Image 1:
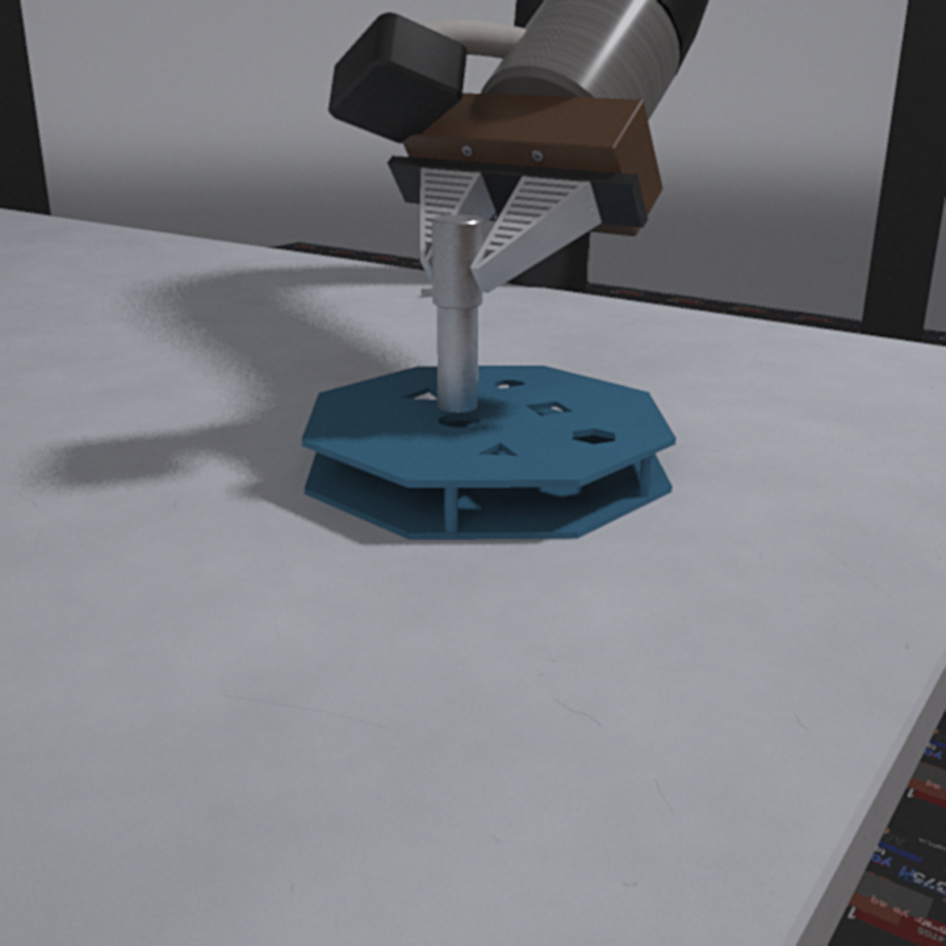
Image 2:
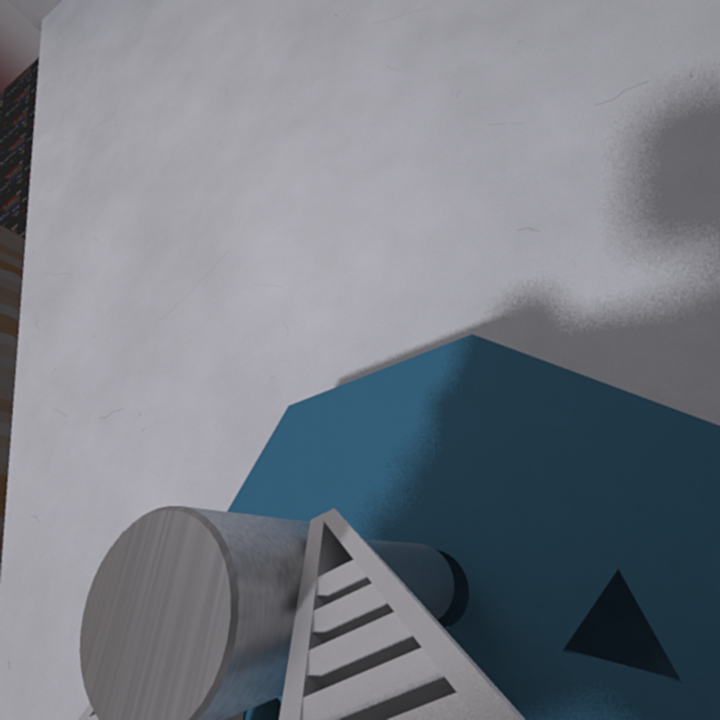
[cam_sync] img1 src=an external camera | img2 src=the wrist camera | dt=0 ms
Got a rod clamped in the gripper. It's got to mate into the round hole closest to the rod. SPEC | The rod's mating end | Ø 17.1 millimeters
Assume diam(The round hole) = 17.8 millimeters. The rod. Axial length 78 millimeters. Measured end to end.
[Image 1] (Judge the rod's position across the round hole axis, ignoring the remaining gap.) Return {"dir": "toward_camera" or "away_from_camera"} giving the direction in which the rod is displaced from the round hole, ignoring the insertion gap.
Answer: {"dir": "toward_camera"}
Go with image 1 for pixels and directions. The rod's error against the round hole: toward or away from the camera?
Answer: Toward
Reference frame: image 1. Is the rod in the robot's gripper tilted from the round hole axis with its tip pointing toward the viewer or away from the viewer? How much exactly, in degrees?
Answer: 0°
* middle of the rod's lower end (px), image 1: [457, 405]
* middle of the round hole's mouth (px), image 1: [459, 420]
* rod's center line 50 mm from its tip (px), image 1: [457, 288]
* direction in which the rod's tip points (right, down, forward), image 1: [-0.01, 0.93, 0.38]
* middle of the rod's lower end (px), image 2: [418, 582]
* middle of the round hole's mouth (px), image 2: [433, 588]
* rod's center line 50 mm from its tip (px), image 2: [304, 596]
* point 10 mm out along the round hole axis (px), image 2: [419, 590]
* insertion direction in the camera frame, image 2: [0.43, 0.35, 0.83]
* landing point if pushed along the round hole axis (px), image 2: [428, 581]
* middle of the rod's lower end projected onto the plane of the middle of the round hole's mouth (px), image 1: [457, 422]
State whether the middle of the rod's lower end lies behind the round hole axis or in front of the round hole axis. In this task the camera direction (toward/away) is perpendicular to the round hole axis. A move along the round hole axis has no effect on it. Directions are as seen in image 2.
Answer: behind
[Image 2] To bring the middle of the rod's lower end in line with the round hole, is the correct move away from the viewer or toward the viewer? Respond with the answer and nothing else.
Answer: toward
